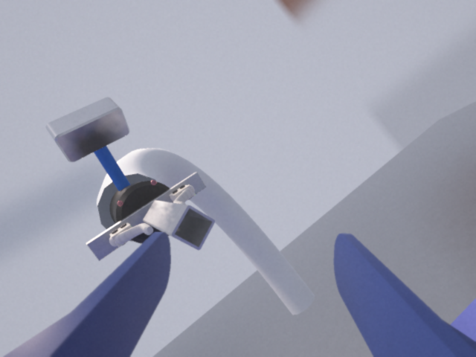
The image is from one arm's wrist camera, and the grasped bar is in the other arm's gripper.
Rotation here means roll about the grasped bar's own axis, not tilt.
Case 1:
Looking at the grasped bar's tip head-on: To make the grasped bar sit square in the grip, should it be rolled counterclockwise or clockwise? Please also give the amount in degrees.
26 deg clockwise
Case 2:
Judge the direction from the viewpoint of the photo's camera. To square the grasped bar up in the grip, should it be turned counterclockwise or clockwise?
Clockwise
